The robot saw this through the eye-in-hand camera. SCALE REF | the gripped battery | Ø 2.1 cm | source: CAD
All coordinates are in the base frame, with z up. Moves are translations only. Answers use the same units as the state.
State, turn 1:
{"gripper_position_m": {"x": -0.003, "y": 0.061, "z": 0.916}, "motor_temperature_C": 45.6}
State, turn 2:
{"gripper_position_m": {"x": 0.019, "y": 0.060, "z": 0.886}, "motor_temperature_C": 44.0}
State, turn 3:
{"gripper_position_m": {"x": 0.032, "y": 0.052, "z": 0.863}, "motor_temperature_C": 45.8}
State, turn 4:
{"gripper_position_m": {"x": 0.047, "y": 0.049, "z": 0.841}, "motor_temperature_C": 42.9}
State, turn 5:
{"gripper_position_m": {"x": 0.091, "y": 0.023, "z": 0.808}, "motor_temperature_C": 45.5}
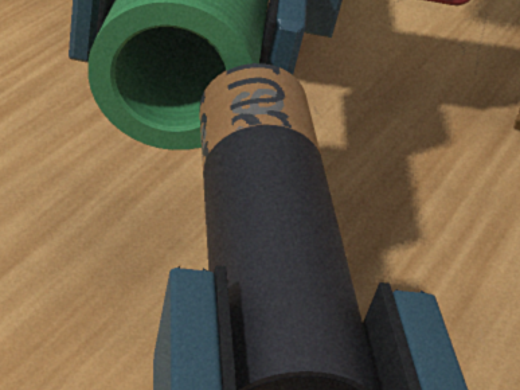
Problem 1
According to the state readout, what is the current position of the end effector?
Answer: {"x": 0.091, "y": 0.023, "z": 0.808}
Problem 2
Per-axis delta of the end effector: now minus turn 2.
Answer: {"x": 0.072, "y": -0.037, "z": -0.078}
